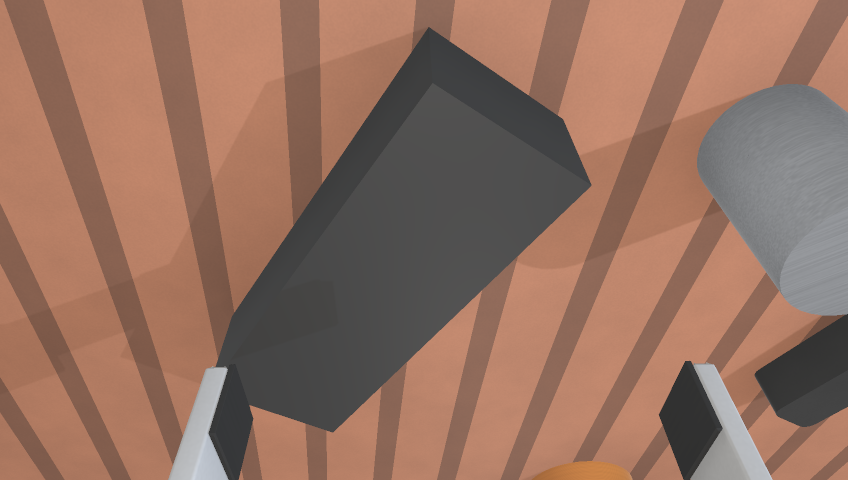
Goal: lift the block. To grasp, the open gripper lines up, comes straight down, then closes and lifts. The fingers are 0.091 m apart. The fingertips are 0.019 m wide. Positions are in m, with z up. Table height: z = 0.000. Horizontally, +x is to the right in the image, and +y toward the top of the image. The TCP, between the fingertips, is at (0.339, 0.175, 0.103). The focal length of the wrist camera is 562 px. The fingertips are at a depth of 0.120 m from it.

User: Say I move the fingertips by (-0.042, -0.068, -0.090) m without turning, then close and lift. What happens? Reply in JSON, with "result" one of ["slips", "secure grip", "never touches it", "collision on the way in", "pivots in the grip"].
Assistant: {"result": "pivots in the grip"}

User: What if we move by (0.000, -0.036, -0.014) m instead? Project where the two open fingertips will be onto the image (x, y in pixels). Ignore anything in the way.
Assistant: (283, 424) and (615, 421)

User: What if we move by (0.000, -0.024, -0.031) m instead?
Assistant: (287, 350) and (608, 348)

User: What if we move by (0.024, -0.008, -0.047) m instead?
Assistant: (373, 268) and (689, 266)

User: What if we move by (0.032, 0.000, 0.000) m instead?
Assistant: (394, 389) and (816, 386)
